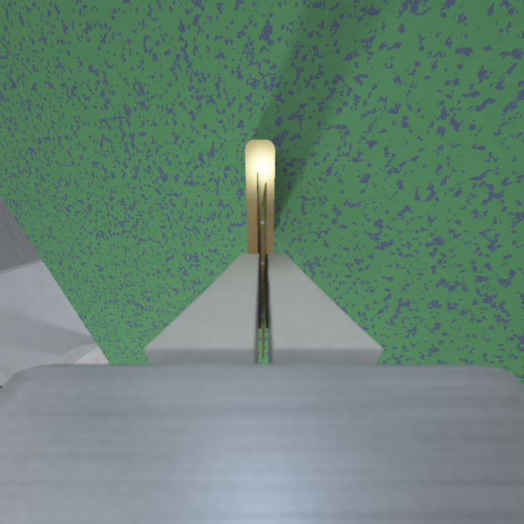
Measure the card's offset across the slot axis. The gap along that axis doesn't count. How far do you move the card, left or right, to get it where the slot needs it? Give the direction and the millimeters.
5 mm left
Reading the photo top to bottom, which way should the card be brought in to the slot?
Toward the top
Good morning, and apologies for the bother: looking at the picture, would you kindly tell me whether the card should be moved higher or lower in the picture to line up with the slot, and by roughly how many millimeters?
Higher, by 5 mm
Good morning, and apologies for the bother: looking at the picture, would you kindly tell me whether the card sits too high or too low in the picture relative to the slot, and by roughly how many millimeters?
Too low, by 5 mm
